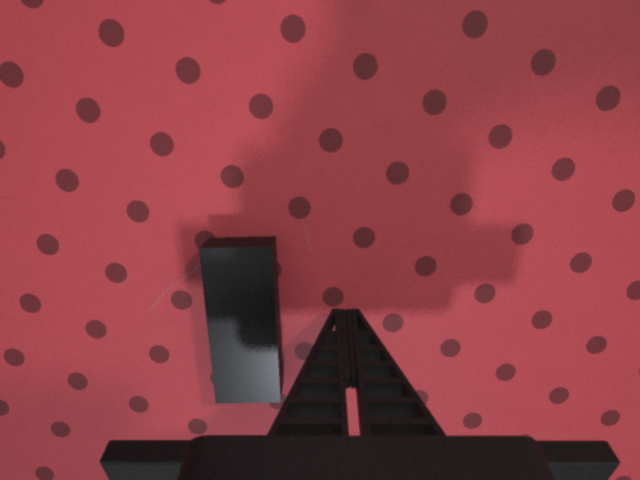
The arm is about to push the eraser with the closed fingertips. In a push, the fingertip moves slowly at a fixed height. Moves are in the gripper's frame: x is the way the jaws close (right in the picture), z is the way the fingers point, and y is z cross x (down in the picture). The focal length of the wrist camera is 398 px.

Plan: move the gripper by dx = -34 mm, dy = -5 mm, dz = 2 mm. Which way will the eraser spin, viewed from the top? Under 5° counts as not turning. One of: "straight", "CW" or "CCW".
CCW

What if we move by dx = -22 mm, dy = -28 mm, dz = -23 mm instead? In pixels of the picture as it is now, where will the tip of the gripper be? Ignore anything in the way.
(276, 297)
